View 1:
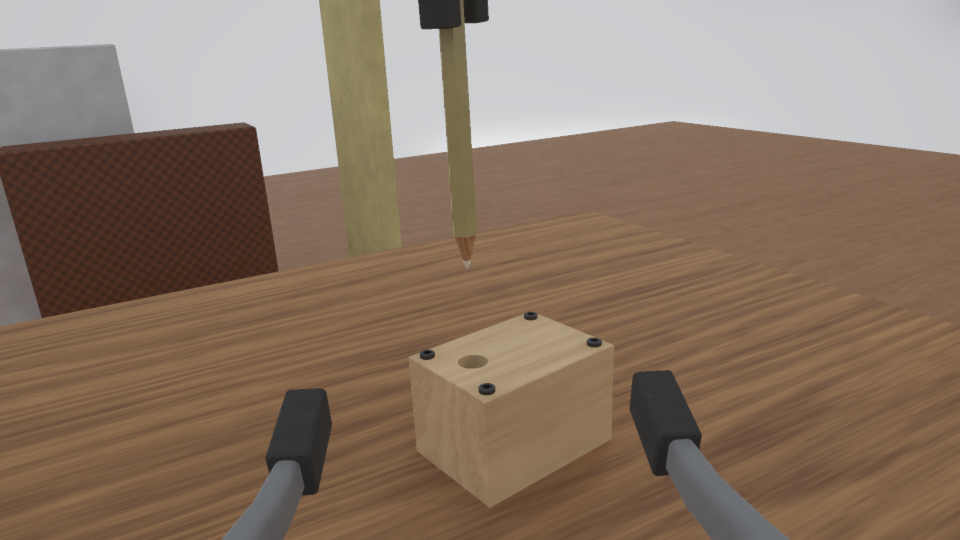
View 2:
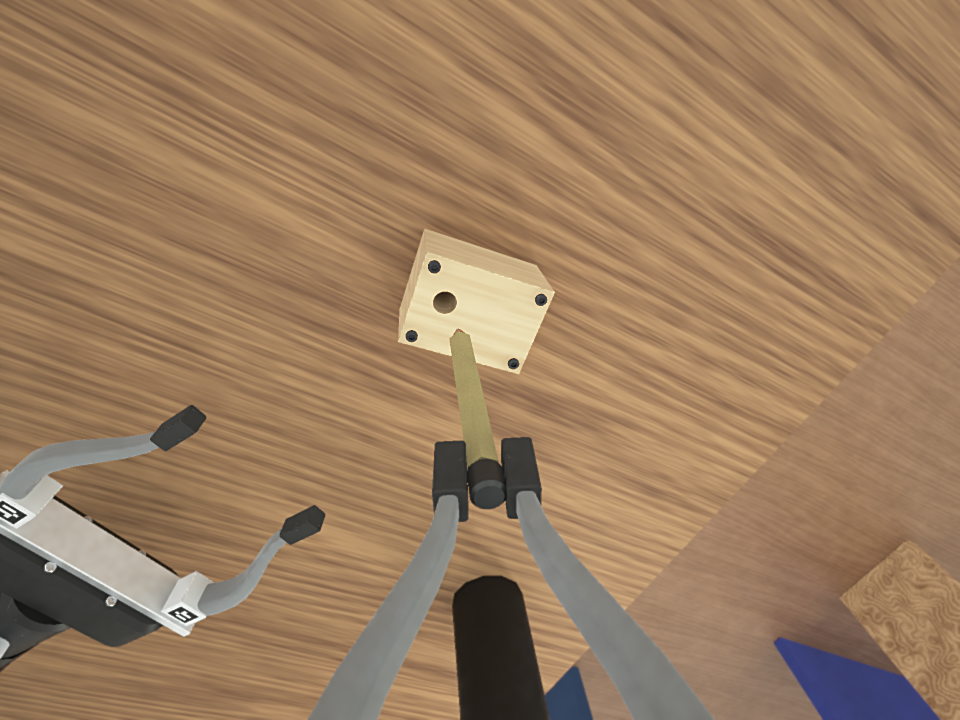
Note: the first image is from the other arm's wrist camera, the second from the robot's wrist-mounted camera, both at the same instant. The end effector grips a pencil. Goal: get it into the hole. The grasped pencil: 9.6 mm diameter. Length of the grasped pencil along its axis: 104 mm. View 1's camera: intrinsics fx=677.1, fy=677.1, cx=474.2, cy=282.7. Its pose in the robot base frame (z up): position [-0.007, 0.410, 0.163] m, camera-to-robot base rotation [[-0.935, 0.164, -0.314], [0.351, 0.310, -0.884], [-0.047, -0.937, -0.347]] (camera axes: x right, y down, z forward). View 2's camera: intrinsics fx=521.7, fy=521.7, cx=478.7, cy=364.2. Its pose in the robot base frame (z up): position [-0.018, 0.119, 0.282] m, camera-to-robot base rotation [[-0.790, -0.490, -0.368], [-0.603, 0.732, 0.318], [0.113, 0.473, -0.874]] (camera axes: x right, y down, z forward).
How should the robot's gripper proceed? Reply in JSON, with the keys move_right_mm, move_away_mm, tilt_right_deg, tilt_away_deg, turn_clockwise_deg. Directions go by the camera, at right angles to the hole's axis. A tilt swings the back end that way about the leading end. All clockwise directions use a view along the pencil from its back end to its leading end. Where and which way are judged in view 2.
{"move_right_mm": -3.9, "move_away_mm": 2.1, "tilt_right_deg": 0, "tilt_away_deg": 1, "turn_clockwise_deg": 0}

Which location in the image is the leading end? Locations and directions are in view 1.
[467, 268]

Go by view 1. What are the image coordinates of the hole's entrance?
[472, 361]

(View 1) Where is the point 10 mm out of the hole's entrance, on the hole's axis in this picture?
[471, 338]

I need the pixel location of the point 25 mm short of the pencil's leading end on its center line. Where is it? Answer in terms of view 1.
[463, 202]

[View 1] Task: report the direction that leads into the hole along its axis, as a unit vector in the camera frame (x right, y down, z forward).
[0.05, 0.94, 0.35]

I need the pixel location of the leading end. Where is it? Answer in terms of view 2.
[458, 328]

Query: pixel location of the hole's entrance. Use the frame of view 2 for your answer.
[444, 302]

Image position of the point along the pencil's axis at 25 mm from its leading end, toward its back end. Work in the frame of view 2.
[462, 355]

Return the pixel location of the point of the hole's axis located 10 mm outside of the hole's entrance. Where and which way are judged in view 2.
[446, 310]

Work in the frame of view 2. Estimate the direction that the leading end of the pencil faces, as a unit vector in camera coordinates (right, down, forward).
[-0.11, -0.46, 0.88]

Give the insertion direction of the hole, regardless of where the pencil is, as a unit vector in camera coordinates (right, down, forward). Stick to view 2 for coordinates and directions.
[-0.11, -0.47, 0.87]

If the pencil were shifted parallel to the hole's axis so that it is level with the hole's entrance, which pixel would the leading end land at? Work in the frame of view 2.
[452, 297]

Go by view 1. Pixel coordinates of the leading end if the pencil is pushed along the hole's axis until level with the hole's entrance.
[472, 356]
